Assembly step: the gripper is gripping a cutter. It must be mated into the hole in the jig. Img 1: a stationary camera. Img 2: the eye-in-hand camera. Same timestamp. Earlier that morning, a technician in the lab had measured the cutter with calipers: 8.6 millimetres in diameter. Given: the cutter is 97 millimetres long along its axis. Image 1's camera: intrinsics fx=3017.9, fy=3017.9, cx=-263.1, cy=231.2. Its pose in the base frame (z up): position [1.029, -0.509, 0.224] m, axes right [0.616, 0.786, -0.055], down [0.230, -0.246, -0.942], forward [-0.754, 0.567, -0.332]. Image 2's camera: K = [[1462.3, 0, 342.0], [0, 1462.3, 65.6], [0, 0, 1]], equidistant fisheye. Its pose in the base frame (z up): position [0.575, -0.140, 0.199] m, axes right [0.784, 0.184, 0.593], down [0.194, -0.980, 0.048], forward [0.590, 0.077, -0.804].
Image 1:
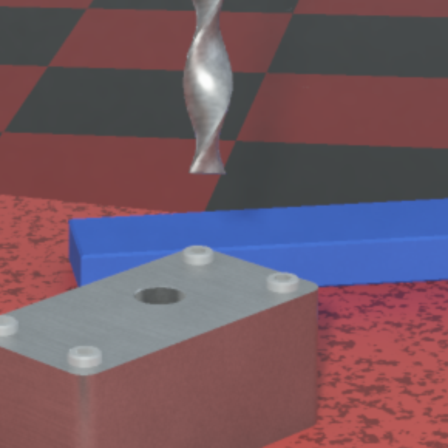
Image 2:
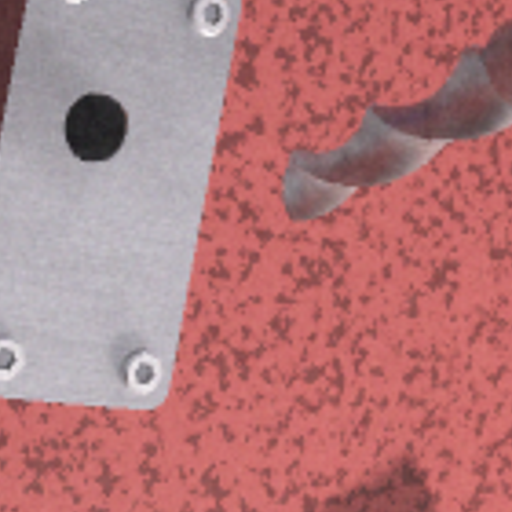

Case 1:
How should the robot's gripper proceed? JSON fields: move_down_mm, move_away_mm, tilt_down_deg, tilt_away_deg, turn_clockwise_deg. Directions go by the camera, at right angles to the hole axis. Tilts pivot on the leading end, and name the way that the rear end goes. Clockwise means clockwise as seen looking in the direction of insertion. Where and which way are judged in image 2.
{"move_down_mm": -2.6, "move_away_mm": -14.5, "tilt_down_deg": 16, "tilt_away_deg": 15, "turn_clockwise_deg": 0}
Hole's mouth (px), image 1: [159, 295]
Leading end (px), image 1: [207, 173]
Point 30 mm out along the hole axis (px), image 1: [158, 138]
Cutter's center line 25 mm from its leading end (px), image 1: [208, 31]
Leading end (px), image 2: [297, 187]
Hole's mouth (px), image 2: [96, 127]
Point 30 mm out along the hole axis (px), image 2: [214, 149]
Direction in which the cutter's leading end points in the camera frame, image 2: [-0.40, 0.27, 0.87]
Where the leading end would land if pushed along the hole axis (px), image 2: [184, 164]
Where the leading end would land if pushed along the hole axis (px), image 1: [207, 318]
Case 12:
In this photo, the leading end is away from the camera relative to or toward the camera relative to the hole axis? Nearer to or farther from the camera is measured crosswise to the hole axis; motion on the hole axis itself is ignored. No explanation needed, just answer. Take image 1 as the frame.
Toward
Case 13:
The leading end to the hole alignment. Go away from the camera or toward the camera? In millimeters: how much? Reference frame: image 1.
Away, 12.0 mm
